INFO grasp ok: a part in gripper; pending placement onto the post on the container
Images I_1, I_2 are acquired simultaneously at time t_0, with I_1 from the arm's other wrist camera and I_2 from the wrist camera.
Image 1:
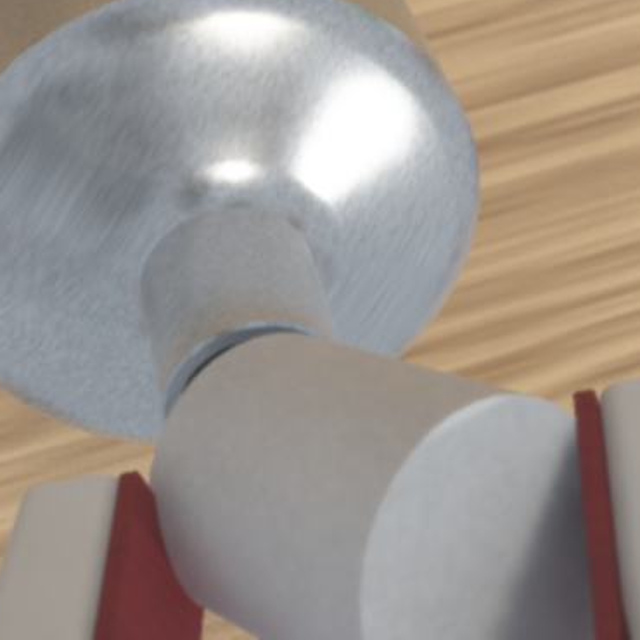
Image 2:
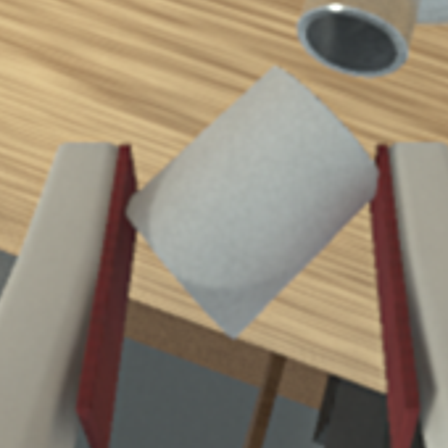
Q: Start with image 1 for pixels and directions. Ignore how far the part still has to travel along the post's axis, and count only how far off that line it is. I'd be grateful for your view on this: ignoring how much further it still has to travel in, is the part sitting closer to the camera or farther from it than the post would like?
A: closer
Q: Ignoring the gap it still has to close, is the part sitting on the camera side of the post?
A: Yes
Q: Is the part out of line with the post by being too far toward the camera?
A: Yes
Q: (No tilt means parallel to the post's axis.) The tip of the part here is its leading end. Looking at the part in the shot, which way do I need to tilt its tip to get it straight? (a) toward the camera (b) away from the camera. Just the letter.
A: a
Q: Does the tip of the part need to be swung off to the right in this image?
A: Yes.
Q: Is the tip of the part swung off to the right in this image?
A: No.
